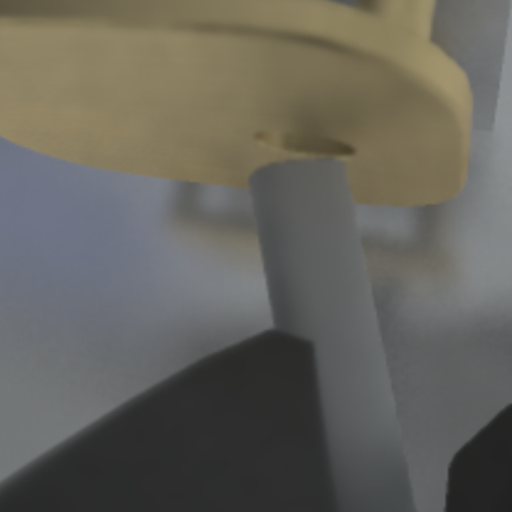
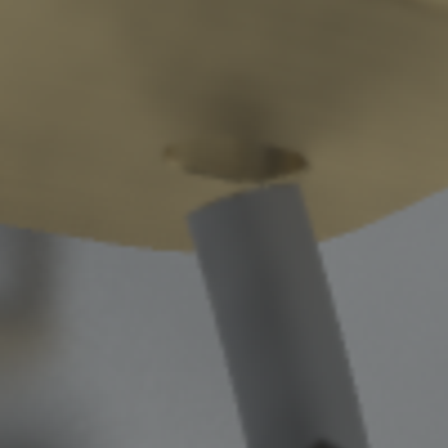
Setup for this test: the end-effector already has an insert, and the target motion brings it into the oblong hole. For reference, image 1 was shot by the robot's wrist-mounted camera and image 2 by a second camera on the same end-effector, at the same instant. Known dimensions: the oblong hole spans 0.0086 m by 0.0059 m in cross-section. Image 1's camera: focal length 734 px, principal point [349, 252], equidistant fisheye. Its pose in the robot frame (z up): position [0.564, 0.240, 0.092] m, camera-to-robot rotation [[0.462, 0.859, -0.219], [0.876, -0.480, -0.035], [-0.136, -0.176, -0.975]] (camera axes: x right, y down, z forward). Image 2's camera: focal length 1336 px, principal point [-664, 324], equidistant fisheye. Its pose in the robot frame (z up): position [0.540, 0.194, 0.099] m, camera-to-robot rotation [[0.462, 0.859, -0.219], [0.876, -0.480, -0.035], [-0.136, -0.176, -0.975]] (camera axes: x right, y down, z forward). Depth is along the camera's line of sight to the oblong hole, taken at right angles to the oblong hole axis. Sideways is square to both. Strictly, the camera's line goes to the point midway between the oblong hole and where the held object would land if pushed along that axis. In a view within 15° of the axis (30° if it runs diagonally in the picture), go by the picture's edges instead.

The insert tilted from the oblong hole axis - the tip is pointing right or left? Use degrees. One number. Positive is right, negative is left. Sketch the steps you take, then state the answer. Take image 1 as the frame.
Tip at [296, 170]
20 mm back along its center line: [344, 414]
If it were straight, that would be at [251, 413]
The difference has a component of 90.1 px right
At about 12.77 px/mm, that's 90.1 / 12.77 = 7.1 mm
Its back end leans asin(7.1 / 20) = 21° that way, so its tip points left
So: -21
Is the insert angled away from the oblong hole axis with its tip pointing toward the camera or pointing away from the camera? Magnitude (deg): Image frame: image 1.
Away, 6°
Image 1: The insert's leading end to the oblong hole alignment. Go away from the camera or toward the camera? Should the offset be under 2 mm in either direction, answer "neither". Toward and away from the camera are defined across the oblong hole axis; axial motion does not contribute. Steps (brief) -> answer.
Image 1: tip at [296, 170], oblong hole at [305, 146]
Image 2: tip at [243, 199], oblong hole at [237, 161]
Let g be the gap along the axis, d the offset away from image 1's camera, and s the offset to the right in image 1
s ≈ -0.4 mm
In image 1 it looks 2.1 mm out along the axis: 0.96 g + 0.28 d = 2.1
In image 2 it looks 0.3 mm across the axis (right is positive): -0.7 d + 0.72 s = 0.3
Solving: g = 2.4 mm, d = -0.8 mm
So: neither
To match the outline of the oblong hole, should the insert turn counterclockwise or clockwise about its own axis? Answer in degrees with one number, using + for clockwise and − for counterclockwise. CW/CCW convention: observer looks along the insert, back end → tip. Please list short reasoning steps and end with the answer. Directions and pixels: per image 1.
Across its tip, its midline runs from [249, 174] to [342, 166]
Matched to the oblong hole, that would run from [249, 182] to [344, 159]
So it's rolled about 27° clockwise
So: -27
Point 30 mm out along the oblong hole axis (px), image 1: [240, 503]
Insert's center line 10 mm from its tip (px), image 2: [293, 379]
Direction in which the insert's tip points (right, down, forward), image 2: [-0.20, -0.96, 0.20]
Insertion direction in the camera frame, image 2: [0.17, -0.97, 0.15]
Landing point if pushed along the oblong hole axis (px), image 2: [242, 156]
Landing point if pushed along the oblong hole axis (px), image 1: [302, 142]
